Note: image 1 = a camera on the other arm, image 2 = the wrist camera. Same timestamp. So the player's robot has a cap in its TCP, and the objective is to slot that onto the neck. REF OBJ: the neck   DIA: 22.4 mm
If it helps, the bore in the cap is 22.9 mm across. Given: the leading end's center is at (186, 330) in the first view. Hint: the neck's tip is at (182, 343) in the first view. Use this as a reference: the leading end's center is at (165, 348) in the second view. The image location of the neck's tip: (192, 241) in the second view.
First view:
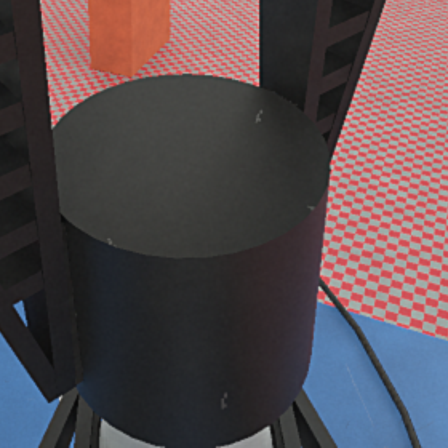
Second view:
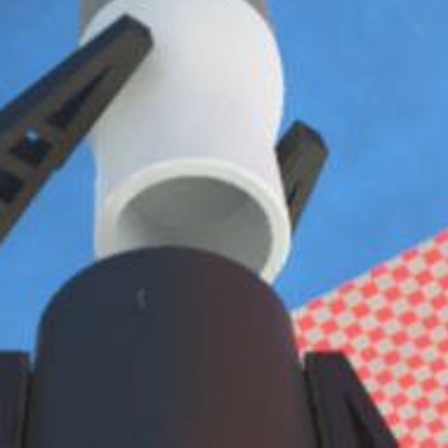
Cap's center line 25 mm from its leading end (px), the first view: (183, 155)
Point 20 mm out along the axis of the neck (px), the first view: (180, 226)
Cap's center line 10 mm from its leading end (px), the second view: (169, 430)
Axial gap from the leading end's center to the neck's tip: 1.01 cm
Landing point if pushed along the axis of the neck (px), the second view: (161, 277)
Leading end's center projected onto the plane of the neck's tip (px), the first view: (187, 388)
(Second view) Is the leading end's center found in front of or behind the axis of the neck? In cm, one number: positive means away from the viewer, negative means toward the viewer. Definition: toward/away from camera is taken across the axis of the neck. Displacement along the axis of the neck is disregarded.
0.49
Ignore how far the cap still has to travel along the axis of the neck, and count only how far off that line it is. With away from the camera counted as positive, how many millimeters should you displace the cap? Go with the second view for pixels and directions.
-4.9 mm
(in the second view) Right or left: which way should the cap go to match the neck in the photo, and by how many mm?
Right, 3.8 mm
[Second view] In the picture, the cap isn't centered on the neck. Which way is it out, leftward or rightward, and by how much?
Leftward, 3.8 mm
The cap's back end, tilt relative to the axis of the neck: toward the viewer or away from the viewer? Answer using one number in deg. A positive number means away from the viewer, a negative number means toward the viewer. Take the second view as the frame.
0
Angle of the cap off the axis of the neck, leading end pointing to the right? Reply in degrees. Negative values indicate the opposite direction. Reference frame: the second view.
0
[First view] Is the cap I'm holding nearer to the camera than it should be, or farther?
It's nearer than it should be.
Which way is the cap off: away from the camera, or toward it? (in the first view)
toward
